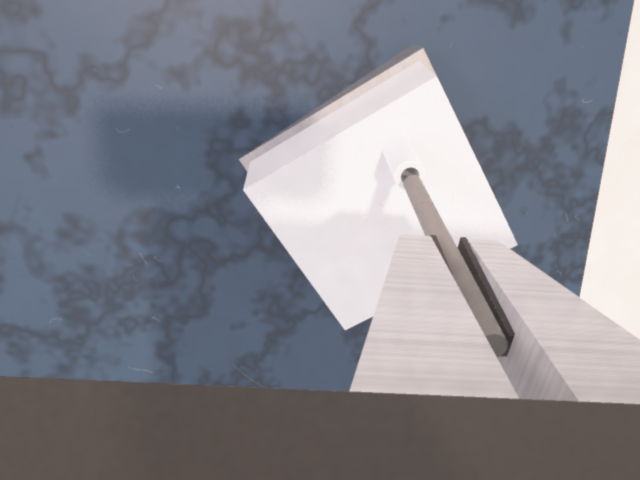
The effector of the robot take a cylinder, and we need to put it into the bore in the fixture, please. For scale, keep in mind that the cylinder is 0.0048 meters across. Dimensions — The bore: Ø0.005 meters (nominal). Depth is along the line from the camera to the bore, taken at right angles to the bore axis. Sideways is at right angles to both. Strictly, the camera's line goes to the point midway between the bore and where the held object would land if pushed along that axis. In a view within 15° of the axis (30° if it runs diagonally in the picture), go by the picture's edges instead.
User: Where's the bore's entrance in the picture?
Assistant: (410,176)
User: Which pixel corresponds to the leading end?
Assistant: (412,183)
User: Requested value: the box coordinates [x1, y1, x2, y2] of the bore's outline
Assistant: [400, 167, 419, 185]
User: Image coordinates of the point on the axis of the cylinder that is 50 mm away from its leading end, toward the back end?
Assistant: (466,294)
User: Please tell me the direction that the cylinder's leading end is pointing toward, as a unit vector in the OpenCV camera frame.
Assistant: [-0.03, -0.47, 0.88]
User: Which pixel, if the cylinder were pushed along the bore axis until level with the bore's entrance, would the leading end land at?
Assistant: (410,178)
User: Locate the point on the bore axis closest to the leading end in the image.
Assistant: (412,181)
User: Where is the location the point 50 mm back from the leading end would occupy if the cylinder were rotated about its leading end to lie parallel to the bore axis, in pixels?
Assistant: (466,294)
